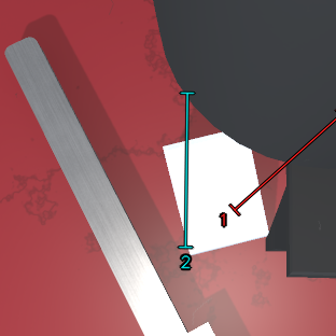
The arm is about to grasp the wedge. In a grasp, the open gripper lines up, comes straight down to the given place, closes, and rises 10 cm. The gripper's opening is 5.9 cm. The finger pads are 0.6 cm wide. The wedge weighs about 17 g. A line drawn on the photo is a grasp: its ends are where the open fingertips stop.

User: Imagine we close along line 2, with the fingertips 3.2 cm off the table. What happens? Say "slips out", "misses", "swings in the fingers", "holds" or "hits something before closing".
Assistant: misses
